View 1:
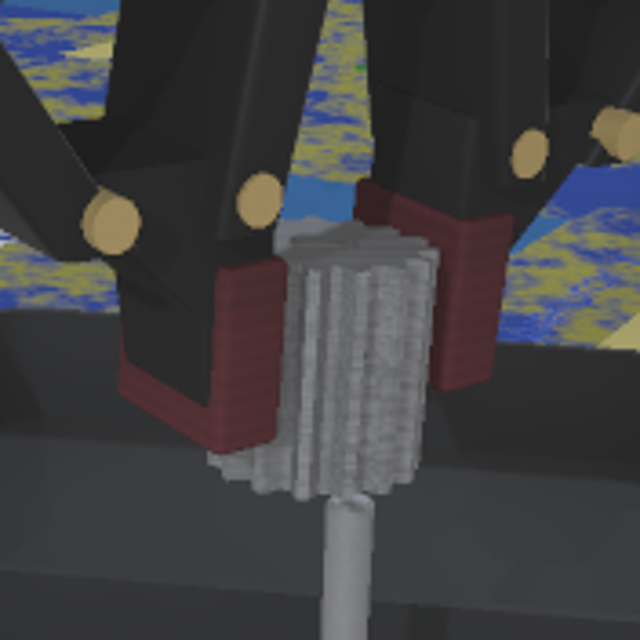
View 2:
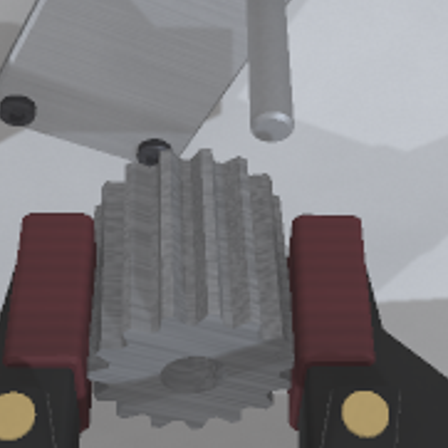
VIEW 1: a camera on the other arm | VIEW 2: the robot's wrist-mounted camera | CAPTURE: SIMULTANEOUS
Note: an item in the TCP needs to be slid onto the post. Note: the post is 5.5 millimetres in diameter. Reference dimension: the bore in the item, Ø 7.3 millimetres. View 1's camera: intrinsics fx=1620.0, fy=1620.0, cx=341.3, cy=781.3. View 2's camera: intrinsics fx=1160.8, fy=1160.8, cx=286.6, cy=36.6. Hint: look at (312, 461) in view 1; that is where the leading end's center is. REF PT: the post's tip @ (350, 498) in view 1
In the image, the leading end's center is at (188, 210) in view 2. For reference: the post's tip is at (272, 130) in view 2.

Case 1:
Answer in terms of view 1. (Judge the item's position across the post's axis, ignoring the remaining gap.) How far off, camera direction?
10.5 mm too close to the camera.
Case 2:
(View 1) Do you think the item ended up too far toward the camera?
Yes
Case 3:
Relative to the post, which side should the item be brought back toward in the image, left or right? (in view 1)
Right
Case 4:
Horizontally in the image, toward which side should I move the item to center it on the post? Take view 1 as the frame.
The right.
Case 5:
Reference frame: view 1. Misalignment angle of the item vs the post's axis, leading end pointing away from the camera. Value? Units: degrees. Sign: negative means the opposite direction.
-1.9
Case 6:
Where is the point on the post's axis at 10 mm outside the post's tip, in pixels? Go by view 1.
(354, 414)
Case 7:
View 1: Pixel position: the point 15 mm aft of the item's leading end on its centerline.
(320, 319)
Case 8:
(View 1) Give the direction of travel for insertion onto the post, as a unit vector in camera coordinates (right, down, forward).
[-0.04, 0.84, 0.55]
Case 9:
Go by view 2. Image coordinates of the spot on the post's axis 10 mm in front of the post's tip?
(275, 193)
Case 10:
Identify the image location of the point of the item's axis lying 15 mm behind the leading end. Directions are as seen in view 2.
(191, 315)
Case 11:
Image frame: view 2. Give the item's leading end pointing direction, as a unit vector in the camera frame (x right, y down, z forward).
[-0.09, -0.67, 0.74]
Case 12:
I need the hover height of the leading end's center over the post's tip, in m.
0.0086
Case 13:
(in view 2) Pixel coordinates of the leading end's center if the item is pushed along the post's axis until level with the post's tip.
(189, 156)
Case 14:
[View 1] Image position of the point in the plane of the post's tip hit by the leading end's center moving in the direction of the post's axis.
(310, 536)
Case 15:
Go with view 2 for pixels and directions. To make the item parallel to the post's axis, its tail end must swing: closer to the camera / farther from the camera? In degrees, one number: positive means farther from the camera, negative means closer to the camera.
+0.4
